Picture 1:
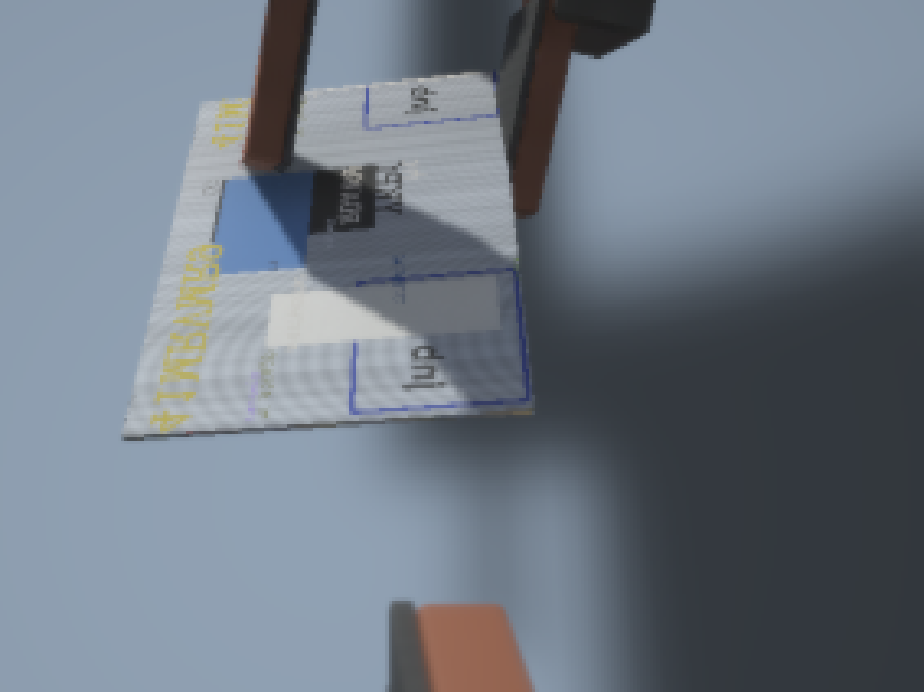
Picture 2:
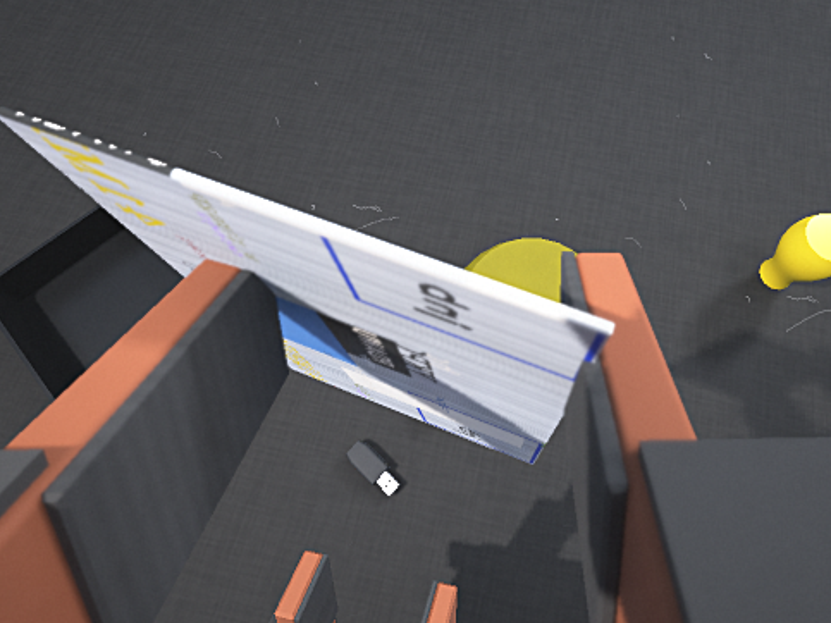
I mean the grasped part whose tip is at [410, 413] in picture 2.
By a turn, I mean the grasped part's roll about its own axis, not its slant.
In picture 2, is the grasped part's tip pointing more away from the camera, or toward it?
Away
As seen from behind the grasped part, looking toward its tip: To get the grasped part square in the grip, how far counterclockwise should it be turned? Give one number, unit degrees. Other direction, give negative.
20.6
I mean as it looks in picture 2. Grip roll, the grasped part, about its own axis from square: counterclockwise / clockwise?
Clockwise
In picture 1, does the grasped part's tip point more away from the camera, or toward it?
Toward
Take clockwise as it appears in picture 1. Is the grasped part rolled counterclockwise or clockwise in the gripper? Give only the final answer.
Counterclockwise
